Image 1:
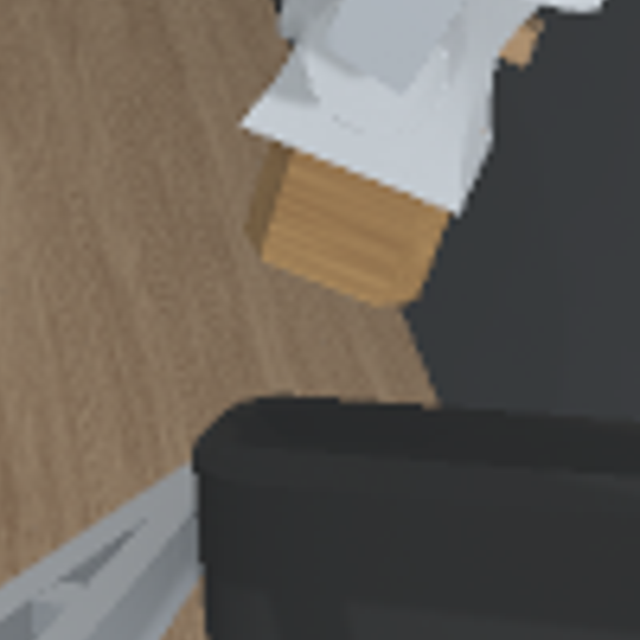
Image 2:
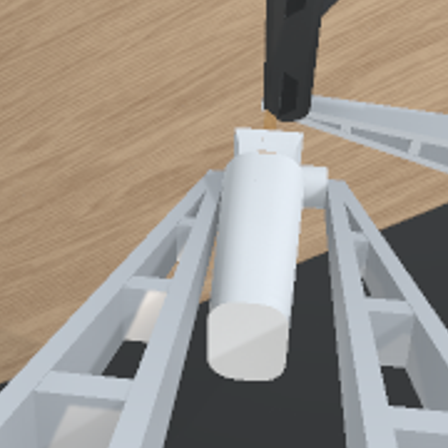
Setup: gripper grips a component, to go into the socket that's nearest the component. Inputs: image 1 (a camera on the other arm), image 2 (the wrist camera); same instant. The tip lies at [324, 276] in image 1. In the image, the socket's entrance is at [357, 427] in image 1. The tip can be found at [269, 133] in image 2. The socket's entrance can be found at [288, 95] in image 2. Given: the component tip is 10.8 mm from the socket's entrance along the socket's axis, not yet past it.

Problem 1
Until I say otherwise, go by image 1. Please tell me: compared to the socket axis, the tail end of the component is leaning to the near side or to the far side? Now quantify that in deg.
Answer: 7 deg to the near side
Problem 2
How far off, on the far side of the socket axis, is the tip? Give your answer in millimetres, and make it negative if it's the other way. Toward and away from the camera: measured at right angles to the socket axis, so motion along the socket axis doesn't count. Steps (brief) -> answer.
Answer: Image 1: tip at [324, 276], socket at [357, 427]
Image 2: tip at [269, 133], socket at [288, 95]
Let g be the gap along the axis, d the offset away from image 1's camera, and s the offset to the right in image 1
s ≈ -2.2 mm
In image 1 it looks 11.4 mm out along the axis: 0.88 g + 0.47 d + 0.01 s = 11.4
In image 2 it looks -3.3 mm across the axis (right is positive): -0.96 d - 0.27 s = -3.3
Solving: g = 10.8 mm, d = 4.1 mm
Answer: 4.1
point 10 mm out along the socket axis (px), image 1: [354, 305]
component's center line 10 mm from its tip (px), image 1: [365, 159]
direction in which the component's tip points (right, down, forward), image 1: [-0.37, 0.82, 0.43]
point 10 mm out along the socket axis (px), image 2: [284, 124]
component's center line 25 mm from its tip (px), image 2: [263, 192]
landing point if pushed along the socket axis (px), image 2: [274, 102]
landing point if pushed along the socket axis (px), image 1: [327, 404]
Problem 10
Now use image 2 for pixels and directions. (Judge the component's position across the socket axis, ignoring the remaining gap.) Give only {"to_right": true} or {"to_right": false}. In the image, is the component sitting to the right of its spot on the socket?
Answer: {"to_right": false}
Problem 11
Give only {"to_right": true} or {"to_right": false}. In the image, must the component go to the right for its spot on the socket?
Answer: {"to_right": true}
